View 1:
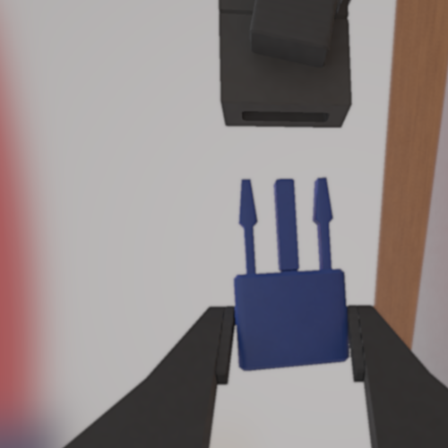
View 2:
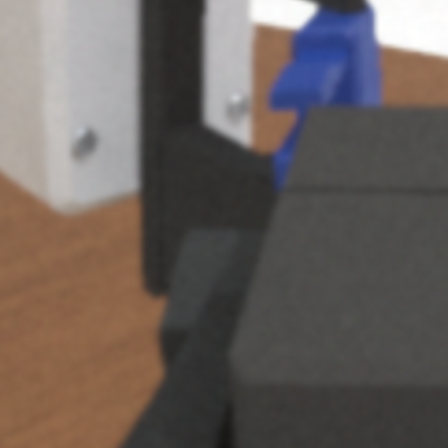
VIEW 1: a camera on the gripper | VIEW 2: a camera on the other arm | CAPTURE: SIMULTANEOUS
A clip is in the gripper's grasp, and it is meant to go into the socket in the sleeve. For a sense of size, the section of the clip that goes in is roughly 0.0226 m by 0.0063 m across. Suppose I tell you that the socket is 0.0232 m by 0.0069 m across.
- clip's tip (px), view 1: [283, 180]
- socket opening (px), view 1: [285, 116]
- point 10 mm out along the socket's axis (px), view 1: [286, 153]
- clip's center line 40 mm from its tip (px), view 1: [293, 345]
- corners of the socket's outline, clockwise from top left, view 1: [241, 110], [330, 112], [326, 122], [242, 120]
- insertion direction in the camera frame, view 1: [-0.03, -1.00, 0.07]
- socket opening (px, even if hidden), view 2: [396, 259]
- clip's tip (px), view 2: [300, 174]
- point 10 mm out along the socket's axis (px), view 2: [398, 222]
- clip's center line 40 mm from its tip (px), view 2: [347, 90]
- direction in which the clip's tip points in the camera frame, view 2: [-0.08, 0.42, -0.91]
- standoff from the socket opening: 20.3 mm
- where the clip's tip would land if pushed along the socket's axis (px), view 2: [280, 243]
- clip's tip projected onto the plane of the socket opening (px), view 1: [281, 98]

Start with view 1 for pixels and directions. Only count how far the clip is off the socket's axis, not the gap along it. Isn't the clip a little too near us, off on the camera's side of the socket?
Yes

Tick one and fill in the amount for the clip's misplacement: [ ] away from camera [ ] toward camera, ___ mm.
Toward camera, 11.9 mm

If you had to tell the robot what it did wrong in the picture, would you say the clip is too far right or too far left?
I'd say it's too far left.

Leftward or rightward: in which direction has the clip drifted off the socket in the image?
Leftward

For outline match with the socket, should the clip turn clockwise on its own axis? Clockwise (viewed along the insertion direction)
no

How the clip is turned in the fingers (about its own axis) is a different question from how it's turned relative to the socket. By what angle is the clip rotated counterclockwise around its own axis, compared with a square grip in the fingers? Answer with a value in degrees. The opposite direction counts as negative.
-7.2

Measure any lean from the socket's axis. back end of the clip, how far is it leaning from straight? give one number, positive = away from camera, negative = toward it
+4.2°

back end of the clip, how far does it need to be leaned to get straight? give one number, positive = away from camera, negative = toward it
-4.2°

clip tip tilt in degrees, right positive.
-1.7
